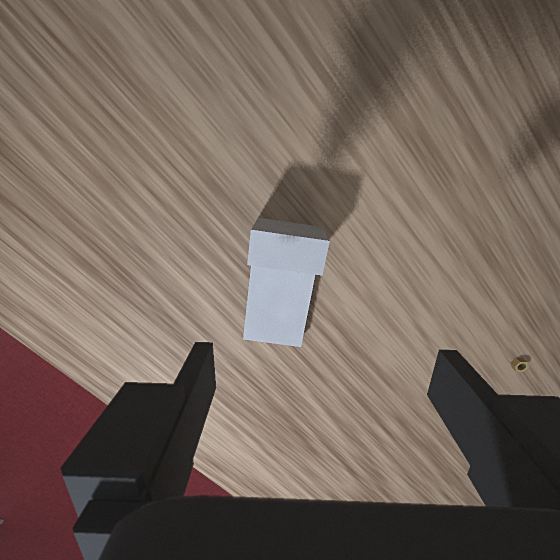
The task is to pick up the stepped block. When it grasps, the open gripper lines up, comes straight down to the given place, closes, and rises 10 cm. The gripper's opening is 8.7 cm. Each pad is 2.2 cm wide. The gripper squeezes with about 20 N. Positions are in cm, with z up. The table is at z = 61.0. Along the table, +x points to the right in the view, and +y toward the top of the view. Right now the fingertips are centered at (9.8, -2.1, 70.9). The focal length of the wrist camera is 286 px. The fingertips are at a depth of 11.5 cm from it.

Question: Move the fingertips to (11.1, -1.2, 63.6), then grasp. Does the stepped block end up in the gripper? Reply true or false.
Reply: false
